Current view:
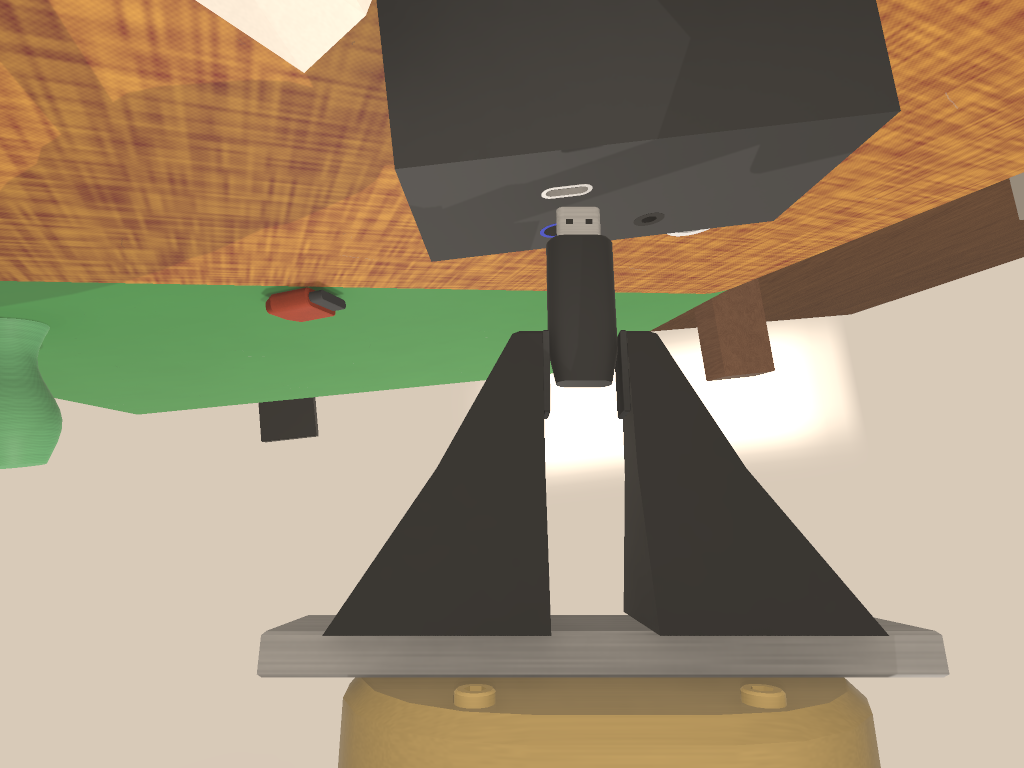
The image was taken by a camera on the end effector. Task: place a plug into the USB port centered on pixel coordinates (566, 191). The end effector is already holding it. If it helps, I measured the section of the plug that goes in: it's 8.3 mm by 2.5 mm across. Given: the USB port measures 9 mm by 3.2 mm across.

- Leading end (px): (577, 209)
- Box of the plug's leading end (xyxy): [556, 205, 599, 213]
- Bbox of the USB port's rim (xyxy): [545, 186, 588, 196]
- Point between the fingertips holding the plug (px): (582, 336)
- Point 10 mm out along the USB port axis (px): (573, 236)
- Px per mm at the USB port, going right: 4.8
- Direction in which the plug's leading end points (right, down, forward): [0.00, -0.96, 0.27]
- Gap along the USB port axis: 8.2 mm
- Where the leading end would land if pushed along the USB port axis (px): (571, 169)
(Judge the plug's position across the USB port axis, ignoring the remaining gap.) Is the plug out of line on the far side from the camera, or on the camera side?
On the camera side, 9.0 mm.
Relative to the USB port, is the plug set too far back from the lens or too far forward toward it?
Too far forward toward the lens, 9.0 mm.
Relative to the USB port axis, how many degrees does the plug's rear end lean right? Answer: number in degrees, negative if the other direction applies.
-6
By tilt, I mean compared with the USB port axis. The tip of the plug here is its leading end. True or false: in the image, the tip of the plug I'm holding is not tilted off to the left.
True
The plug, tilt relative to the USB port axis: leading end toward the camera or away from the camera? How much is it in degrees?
Away, 10°
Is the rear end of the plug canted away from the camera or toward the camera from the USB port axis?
Toward
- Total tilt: 11°
